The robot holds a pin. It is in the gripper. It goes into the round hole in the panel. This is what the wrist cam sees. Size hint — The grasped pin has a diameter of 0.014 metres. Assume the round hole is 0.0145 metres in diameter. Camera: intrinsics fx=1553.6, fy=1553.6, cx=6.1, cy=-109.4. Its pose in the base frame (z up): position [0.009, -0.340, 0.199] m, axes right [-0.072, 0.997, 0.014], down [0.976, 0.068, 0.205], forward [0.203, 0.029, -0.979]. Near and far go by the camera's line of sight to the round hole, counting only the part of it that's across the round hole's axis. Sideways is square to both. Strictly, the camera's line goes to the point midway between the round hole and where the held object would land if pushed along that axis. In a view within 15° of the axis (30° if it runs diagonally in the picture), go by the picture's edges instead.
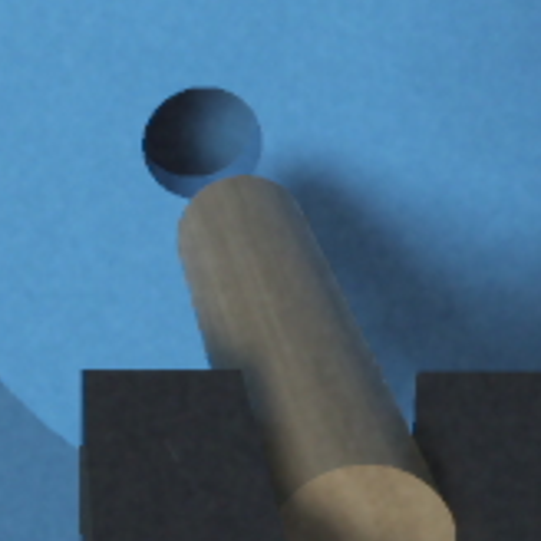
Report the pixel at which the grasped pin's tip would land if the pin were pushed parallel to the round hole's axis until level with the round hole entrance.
[209, 154]
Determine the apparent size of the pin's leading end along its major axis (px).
132 px
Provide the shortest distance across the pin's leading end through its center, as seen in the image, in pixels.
121 px
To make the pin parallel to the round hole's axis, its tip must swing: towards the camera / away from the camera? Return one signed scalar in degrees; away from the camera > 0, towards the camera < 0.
0
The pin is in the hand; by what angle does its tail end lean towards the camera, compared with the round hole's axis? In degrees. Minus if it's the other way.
0
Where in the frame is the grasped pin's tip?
[241, 237]
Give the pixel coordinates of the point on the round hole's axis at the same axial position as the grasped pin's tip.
[233, 225]
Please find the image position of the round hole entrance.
[202, 143]
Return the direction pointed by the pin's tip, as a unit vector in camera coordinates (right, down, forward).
[-0.01, -0.21, 0.98]
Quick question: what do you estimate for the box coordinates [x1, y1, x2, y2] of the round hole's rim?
[142, 86, 262, 200]
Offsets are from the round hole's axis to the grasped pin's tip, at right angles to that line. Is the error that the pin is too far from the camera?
Yes
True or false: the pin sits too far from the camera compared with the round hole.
True
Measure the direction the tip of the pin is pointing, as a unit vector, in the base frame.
[0.00, 0.00, -1.00]
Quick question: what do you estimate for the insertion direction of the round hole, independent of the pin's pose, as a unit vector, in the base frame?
[0.00, 0.00, -1.00]
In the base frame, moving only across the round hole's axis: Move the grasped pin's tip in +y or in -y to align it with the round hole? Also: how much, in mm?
-y, 1.0 mm
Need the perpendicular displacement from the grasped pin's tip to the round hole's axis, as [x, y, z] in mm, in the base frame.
[-1.3, -1.0, 0.0]
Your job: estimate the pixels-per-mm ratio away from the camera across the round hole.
7.8
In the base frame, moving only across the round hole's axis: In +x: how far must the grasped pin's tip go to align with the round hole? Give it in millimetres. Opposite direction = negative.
-1.3
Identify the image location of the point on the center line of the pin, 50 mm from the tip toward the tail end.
[350, 524]
